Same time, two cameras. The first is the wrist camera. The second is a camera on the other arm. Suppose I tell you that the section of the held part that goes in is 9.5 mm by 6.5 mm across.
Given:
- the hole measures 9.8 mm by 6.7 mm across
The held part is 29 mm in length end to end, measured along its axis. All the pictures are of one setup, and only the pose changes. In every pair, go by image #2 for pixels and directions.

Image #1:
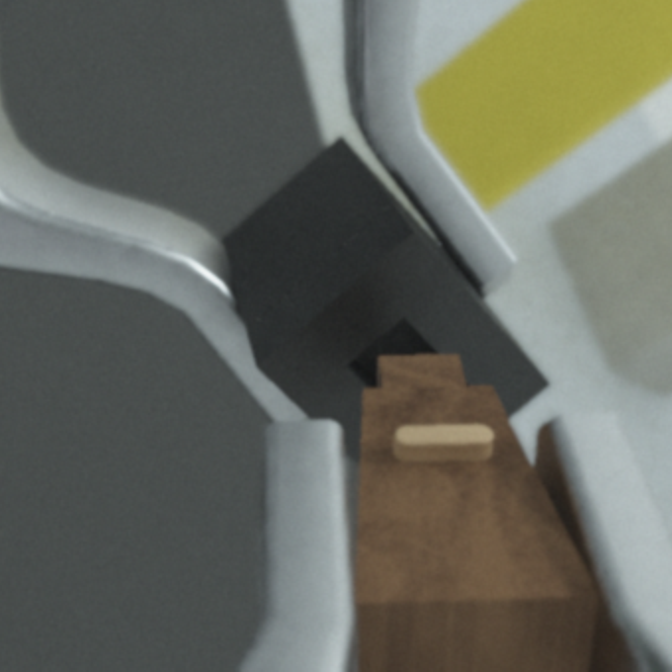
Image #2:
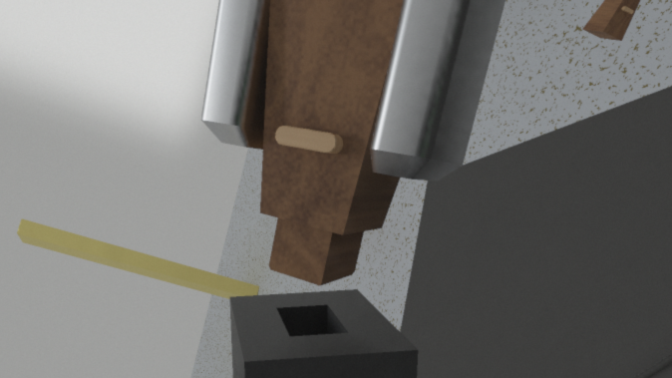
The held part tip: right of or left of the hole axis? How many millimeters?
right, 0.3 mm
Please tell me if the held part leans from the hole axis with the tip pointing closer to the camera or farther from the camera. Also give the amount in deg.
closer, 2°
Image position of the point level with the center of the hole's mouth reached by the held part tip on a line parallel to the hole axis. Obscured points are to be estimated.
(312, 324)

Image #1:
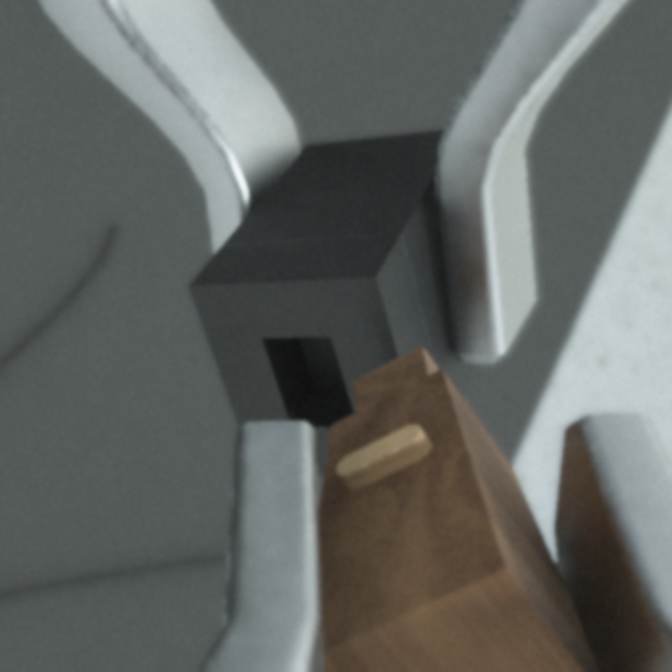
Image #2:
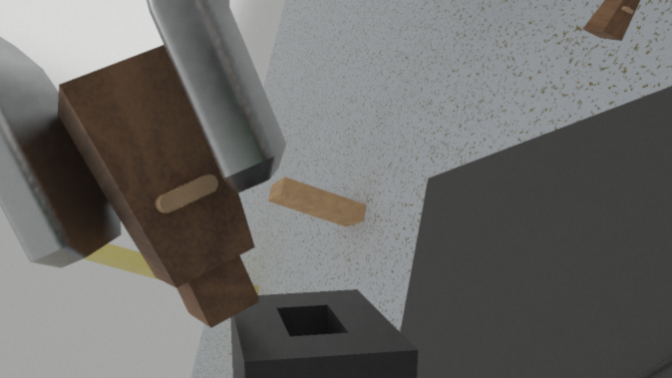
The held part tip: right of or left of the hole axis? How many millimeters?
left, 10.4 mm
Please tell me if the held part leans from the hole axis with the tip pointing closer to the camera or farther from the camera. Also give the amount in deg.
closer, 1°
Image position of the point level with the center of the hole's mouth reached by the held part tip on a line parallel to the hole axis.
(223, 324)

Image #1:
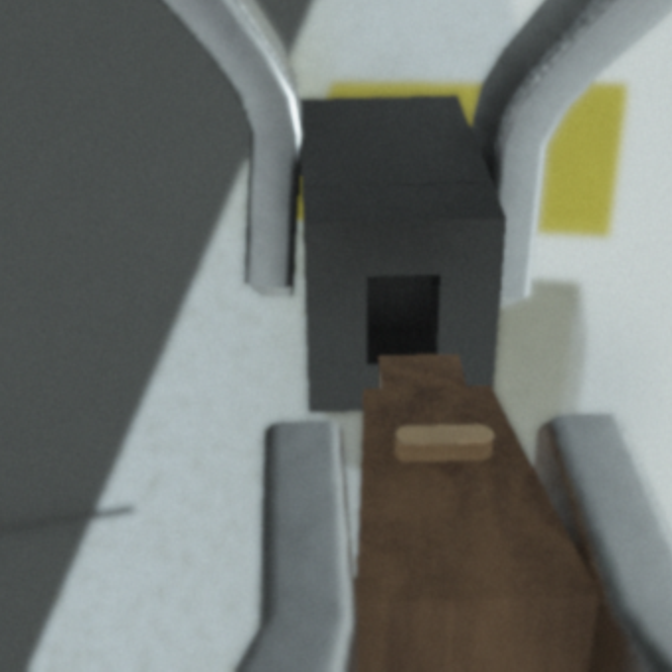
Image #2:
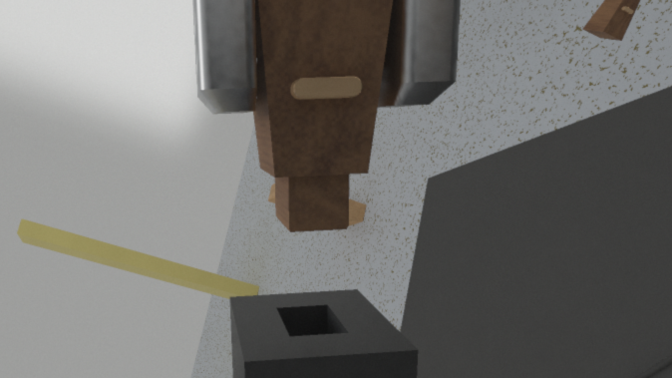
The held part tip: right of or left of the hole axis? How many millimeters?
0.0 mm
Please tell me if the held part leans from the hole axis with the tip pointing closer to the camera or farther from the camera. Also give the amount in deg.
0°
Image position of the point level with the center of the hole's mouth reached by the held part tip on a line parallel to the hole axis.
(310, 319)

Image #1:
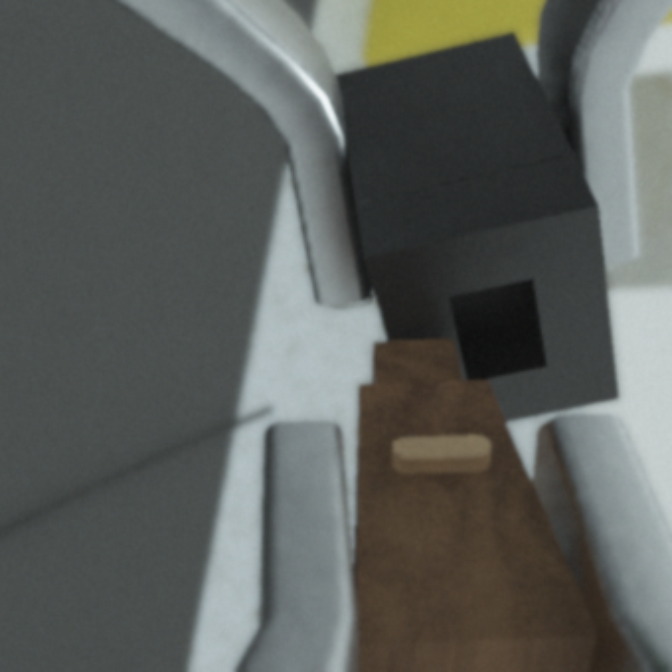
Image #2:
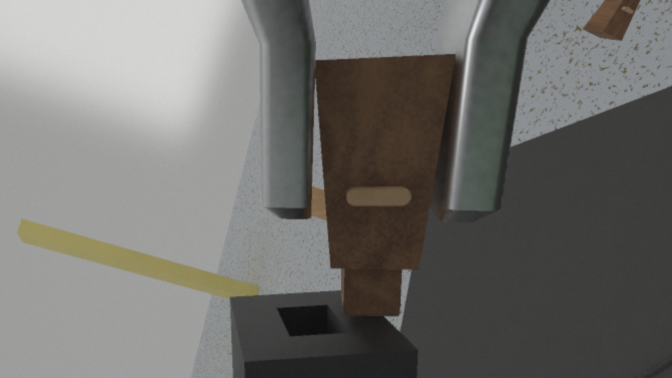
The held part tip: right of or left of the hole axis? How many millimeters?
right, 7.0 mm
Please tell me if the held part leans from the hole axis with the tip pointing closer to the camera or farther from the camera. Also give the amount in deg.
closer, 1°
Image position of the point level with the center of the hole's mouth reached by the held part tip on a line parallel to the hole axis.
(368, 308)

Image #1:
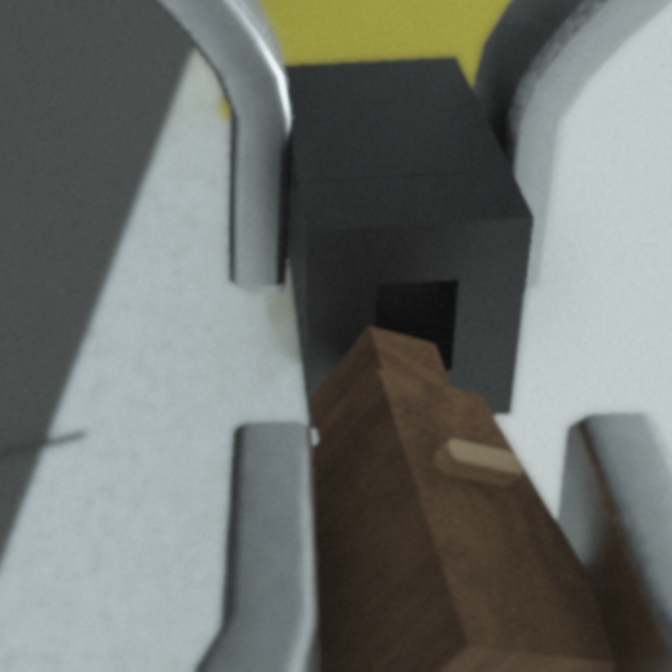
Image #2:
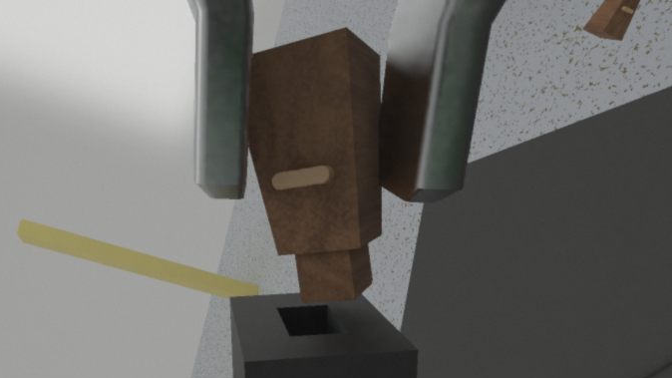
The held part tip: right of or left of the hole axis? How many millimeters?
right, 3.5 mm
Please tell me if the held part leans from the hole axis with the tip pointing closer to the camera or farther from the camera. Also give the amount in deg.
closer, 7°
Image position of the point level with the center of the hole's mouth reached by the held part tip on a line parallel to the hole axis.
(338, 311)
